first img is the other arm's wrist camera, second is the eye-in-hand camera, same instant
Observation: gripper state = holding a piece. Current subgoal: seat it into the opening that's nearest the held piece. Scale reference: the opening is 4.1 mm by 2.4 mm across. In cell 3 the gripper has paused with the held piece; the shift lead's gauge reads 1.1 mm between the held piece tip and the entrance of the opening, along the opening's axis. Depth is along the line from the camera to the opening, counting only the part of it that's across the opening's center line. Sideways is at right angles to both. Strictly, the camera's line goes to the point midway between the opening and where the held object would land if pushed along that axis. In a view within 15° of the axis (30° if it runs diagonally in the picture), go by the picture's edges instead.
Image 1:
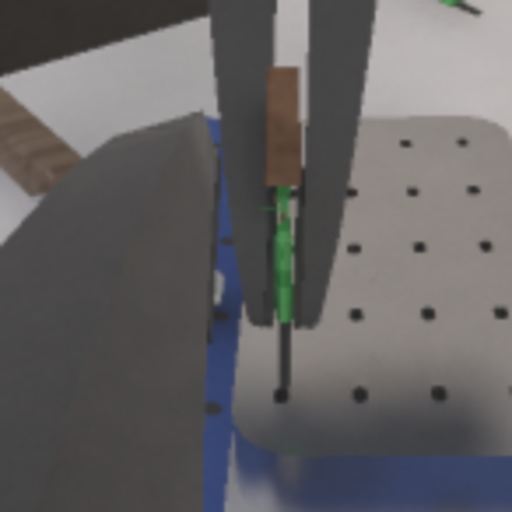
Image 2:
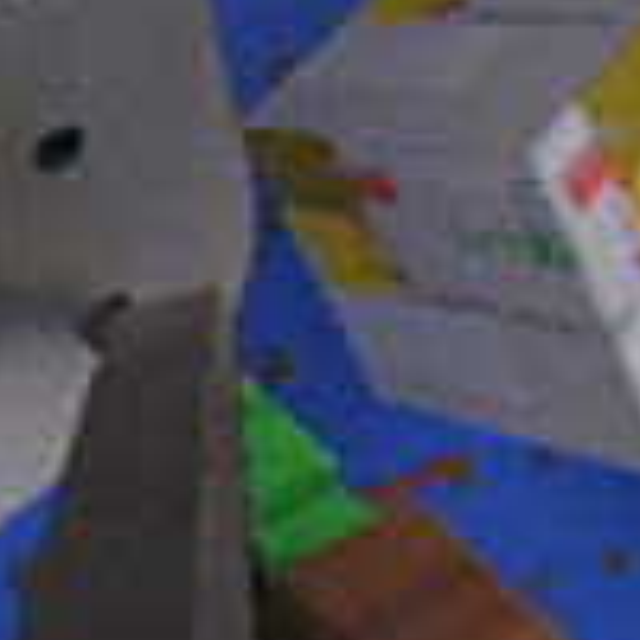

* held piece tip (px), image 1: [284, 385]
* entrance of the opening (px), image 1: [281, 395]
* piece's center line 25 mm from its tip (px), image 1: [284, 237]
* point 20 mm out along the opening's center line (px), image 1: [275, 291]
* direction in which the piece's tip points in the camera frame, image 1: [0.01, 1.00, 0.02]
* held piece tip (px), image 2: [101, 324]
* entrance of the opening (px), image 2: [108, 319]
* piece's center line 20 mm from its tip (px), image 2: [228, 453]
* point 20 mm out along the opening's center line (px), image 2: [317, 400]
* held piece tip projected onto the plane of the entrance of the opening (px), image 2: [92, 320]
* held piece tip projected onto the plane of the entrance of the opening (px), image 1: [285, 390]
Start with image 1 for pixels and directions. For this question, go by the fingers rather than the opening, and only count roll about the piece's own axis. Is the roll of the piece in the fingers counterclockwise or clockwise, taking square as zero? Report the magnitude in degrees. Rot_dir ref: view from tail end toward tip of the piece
Unclear from this view: somewhere between 19° clockwise and 13° counterclockwise. I'd look again from closer, or from another side.
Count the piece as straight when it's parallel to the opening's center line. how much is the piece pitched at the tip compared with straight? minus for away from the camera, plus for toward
+17°
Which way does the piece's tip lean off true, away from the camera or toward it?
Toward
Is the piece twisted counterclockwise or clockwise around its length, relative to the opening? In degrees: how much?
Can't tell exactly from this view: probably between 10° clockwise and 23° counterclockwise. I'd look again from closer, or from another side.
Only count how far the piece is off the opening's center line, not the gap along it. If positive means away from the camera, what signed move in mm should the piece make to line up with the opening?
-1 mm
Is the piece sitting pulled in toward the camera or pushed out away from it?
Pushed out away from the camera, 1 mm.
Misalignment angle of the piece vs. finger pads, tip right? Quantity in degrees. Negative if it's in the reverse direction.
2
